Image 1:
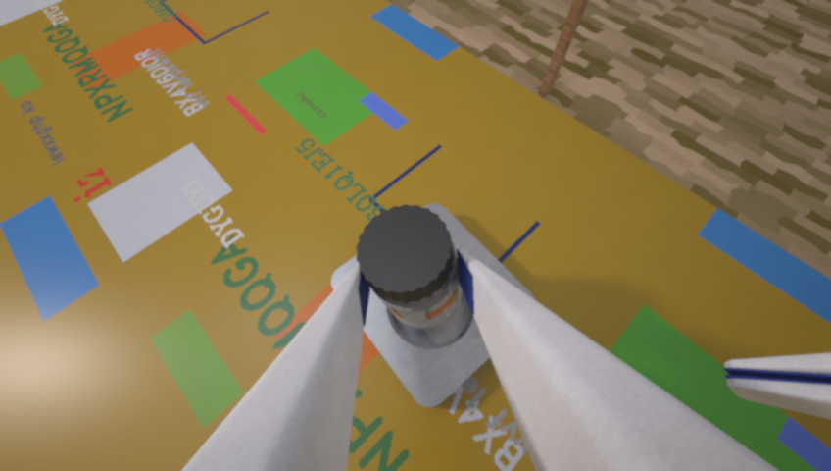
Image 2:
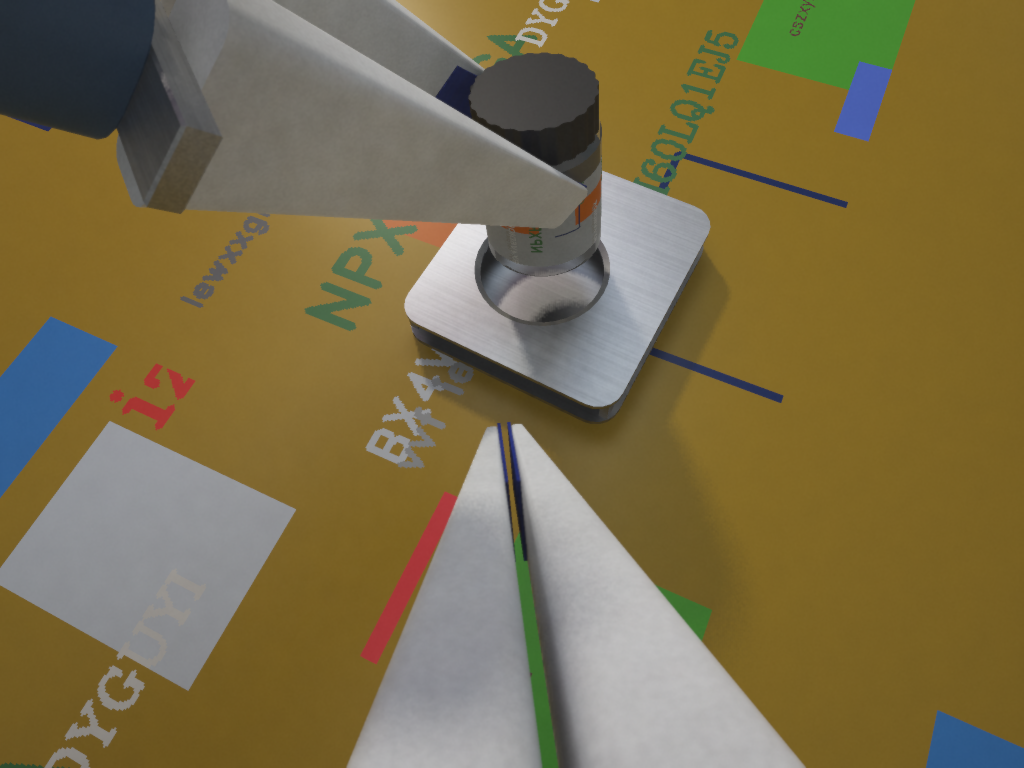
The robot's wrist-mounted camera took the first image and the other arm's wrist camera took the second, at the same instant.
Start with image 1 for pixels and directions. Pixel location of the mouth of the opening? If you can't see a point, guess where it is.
[430, 303]

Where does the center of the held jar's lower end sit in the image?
[424, 292]

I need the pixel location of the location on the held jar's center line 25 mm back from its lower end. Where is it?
[416, 275]

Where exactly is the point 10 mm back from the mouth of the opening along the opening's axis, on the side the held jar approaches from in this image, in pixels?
[431, 297]

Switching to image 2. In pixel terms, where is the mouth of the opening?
[542, 267]

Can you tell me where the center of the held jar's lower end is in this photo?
[544, 239]

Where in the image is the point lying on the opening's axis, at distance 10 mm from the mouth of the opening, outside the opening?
[541, 249]

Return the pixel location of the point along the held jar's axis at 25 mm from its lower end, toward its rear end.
[540, 179]

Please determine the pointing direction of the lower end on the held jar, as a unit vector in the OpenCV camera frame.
[0.09, 0.56, 0.82]

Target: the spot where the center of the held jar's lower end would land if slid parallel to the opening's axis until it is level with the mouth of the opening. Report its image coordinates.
[544, 258]

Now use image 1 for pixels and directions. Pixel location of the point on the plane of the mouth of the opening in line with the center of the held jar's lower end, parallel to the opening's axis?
[424, 299]

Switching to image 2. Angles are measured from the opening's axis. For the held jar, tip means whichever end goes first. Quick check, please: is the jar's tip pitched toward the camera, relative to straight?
Yes

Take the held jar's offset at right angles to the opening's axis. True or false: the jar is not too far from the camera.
False

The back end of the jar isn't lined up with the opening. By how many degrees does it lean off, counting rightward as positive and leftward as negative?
-3°

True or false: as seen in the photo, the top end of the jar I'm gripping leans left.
True
